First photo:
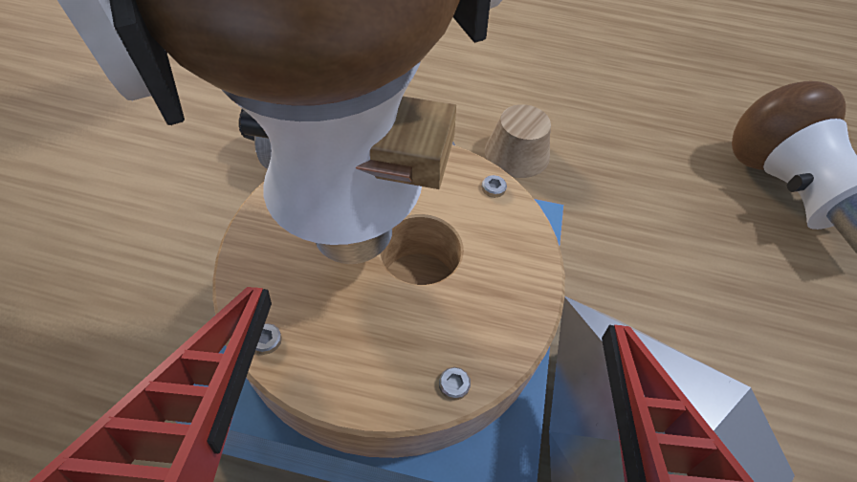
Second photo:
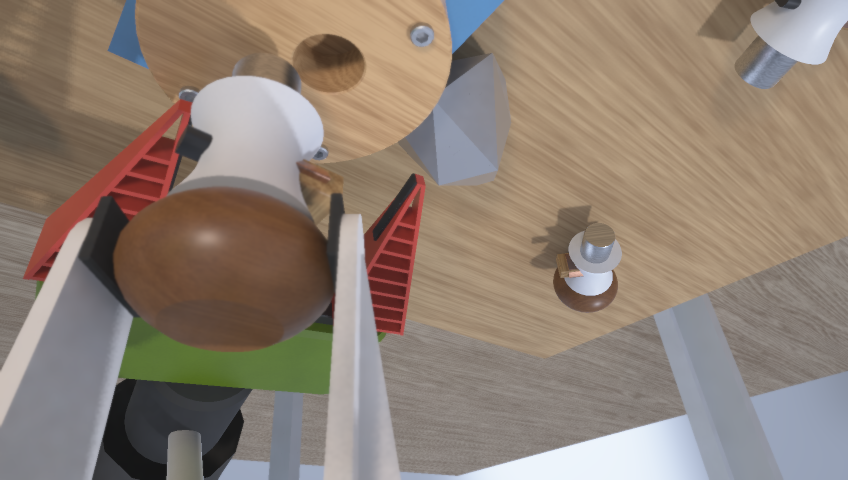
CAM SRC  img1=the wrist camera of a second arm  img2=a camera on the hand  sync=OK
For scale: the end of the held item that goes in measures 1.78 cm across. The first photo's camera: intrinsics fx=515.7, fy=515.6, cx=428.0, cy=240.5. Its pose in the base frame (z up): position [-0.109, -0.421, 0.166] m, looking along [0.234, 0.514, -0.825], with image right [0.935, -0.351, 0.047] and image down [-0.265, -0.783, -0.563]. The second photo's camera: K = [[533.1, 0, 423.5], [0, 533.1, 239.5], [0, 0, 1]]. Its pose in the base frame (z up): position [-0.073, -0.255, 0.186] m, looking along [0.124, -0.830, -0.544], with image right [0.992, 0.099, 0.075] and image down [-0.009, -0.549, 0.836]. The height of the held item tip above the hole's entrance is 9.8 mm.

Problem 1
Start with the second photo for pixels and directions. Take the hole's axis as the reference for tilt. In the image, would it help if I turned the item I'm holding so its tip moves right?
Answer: No

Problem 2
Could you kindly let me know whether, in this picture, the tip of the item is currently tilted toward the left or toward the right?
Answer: The tip is tilted toward the right.

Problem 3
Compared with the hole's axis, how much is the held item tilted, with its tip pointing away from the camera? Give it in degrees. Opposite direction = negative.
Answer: +1

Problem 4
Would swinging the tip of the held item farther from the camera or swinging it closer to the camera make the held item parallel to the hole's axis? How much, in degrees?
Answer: 1 degree closer

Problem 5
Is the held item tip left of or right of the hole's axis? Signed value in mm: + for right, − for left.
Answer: -15.9

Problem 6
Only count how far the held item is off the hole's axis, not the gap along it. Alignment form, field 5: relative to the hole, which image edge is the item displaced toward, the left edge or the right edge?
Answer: Left edge

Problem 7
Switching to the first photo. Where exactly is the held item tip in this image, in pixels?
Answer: (353, 233)

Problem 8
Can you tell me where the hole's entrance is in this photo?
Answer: (420, 248)

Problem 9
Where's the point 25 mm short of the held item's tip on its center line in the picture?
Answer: (339, 155)

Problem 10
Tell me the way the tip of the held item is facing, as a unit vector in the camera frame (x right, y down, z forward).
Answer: [-0.01, 0.57, 0.82]

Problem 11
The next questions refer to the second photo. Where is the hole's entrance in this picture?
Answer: (328, 66)

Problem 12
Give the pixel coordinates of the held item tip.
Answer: (267, 79)

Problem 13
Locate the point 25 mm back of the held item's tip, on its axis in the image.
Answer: (255, 147)

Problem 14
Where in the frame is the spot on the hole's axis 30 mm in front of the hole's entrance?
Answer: (326, 143)

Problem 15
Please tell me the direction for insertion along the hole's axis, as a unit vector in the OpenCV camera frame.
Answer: [-0.08, -0.84, 0.54]

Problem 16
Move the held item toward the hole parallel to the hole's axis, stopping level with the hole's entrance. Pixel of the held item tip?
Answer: (270, 55)

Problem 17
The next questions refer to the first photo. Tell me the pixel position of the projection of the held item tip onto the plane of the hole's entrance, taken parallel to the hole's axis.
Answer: (356, 256)

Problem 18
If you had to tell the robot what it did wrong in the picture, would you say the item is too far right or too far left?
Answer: I'd say it's too far left.

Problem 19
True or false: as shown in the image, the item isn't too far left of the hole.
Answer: False
